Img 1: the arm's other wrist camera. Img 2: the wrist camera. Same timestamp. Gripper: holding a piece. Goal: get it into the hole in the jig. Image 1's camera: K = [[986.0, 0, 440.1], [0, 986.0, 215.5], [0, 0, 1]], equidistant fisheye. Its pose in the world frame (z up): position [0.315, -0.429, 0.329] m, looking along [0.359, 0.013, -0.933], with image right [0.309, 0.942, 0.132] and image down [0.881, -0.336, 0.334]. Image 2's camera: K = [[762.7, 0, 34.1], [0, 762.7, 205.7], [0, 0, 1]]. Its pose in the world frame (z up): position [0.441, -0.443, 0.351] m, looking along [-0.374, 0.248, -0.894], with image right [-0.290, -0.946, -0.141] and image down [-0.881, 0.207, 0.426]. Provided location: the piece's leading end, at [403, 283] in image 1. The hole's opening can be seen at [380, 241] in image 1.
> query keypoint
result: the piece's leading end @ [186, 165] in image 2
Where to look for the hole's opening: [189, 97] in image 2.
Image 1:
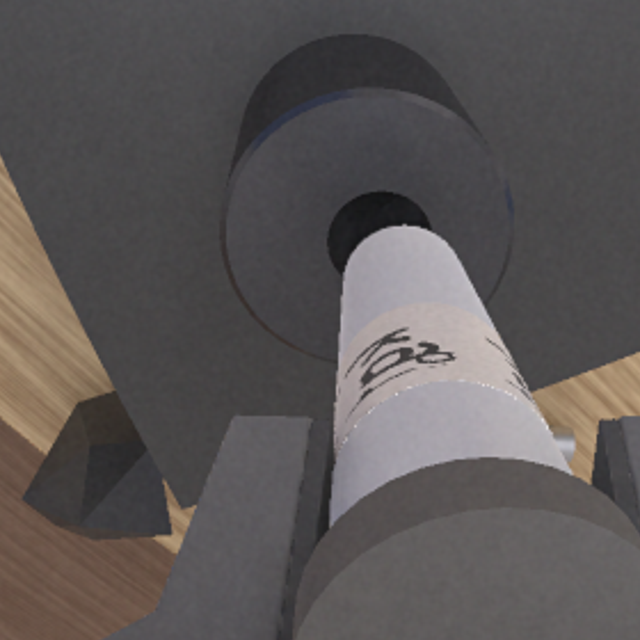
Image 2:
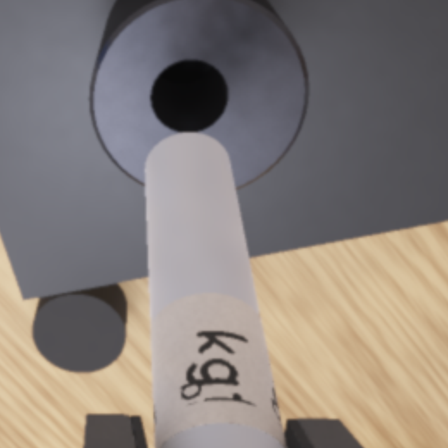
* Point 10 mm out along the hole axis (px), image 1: [384, 262]
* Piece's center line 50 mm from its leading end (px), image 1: [426, 388]
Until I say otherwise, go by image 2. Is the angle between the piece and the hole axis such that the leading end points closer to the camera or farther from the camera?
Closer
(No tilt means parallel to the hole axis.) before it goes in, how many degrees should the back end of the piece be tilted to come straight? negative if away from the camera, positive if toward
+12°
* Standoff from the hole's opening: 33 mm
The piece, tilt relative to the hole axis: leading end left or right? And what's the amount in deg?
0 degrees
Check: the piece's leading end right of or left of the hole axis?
Left
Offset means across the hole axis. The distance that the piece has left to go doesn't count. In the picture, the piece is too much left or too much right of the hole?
Too much left
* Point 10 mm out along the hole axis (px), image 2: [190, 109]
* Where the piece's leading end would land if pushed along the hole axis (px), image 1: [385, 212]
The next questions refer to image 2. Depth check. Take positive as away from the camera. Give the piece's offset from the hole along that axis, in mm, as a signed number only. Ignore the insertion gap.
+5
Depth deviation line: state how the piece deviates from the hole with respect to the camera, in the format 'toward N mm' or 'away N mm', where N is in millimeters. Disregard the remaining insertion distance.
away 5 mm
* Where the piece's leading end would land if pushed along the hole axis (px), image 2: [182, 117]
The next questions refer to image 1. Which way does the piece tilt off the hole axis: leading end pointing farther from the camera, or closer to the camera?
Farther
